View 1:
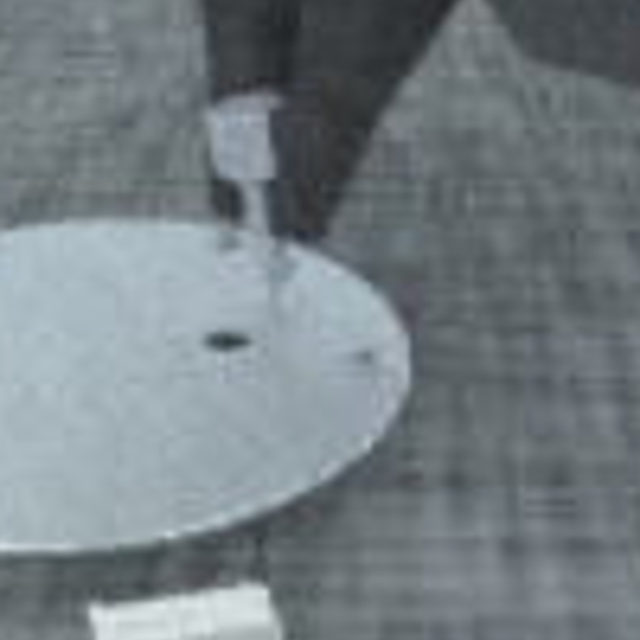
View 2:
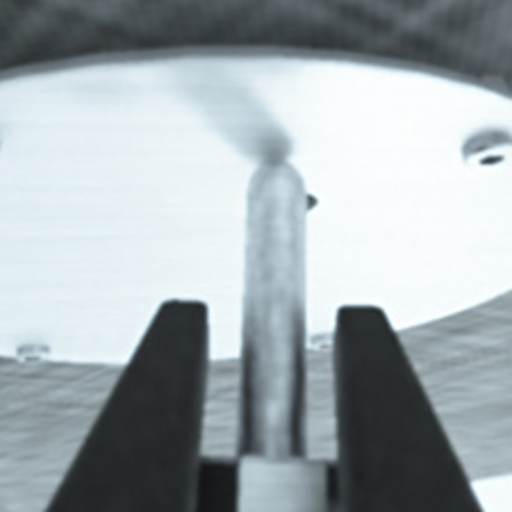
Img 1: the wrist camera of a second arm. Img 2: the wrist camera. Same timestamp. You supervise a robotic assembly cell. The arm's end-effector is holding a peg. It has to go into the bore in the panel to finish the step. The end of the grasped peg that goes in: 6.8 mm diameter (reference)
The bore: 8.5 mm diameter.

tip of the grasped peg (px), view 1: (282, 314)
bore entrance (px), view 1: (227, 339)
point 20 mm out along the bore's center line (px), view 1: (224, 238)
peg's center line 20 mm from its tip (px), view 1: (265, 215)
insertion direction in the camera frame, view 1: [0.00, 0.86, 0.51]
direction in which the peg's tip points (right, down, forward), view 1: [0.14, 0.86, 0.49]
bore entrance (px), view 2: (286, 204)
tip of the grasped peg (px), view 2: (277, 162)
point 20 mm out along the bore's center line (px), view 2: (303, 373)
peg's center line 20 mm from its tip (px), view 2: (273, 353)
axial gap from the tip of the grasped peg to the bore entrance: 0.0002 m
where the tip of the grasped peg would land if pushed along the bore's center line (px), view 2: (277, 160)
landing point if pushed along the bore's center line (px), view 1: (282, 315)
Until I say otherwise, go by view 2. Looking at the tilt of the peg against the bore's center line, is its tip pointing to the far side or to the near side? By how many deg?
5° to the near side
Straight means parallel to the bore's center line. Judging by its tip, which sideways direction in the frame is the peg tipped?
Right
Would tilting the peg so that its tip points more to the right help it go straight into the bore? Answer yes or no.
no
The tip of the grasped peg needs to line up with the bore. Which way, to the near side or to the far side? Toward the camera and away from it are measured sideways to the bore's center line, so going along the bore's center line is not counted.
far side
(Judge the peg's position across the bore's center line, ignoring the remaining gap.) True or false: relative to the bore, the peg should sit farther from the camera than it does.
True
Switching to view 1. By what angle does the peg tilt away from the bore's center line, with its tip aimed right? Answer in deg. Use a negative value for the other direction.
8
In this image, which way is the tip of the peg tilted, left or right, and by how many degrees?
Right, 8 degrees
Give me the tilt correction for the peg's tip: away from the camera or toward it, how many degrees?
Away from the camera, 2°
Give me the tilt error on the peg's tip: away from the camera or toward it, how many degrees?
Toward the camera, 2°
